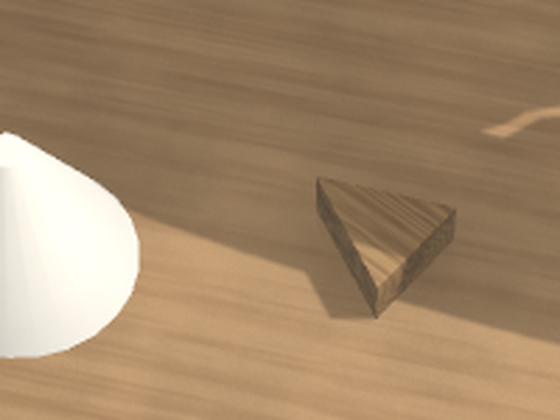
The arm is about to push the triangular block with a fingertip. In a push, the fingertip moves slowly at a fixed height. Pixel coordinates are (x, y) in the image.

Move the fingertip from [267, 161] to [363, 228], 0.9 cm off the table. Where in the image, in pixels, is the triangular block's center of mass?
[382, 239]

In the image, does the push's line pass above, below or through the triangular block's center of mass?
Through it

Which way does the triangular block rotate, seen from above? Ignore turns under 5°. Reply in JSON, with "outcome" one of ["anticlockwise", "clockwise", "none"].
{"outcome": "none"}
